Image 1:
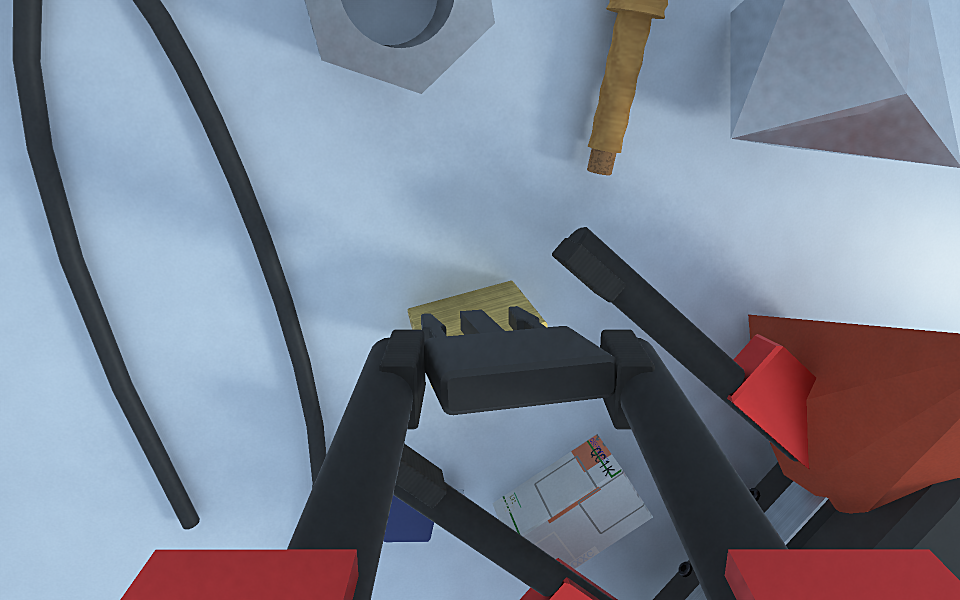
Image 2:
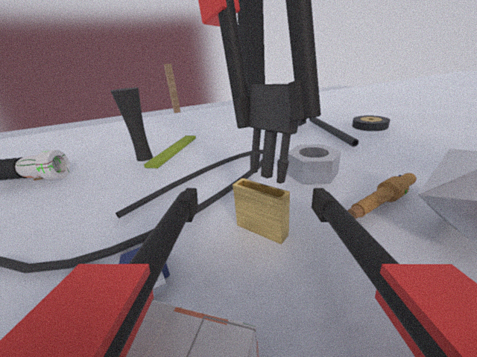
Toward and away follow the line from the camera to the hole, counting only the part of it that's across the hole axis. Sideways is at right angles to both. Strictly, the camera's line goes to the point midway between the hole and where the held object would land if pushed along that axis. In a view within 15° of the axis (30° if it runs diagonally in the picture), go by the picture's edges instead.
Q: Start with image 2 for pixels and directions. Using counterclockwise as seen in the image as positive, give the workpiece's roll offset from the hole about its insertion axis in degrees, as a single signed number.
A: -11.2

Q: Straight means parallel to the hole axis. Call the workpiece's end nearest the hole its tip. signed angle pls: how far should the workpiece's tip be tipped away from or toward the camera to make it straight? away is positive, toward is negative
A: +9.3°

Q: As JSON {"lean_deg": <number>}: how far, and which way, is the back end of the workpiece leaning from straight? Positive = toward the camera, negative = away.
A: {"lean_deg": -9.3}

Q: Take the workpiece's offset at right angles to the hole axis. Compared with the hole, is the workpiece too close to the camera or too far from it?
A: Too far

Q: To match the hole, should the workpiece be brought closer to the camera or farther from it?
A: Closer

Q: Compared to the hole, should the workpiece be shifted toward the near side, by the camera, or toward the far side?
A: Toward the near side, 11.3 mm.

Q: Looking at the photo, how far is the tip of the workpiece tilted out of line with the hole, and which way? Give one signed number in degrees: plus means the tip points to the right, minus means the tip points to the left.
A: -7.1°

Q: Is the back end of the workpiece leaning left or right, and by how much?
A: Right, 7.1°

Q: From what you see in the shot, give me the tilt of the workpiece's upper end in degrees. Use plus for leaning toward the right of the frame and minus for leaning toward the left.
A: 7.1°

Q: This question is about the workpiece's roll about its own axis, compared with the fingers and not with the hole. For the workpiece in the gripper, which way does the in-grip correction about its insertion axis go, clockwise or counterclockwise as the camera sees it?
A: clockwise

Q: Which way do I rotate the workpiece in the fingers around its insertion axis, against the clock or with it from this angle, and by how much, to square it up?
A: With the clock, 2.1°

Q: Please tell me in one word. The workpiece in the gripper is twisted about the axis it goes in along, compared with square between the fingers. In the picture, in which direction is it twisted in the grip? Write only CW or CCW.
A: CCW

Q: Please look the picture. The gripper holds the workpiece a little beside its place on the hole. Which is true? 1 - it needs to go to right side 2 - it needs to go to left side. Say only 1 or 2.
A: 2

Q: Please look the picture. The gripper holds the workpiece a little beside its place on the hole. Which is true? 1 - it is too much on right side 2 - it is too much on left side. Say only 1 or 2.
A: 1
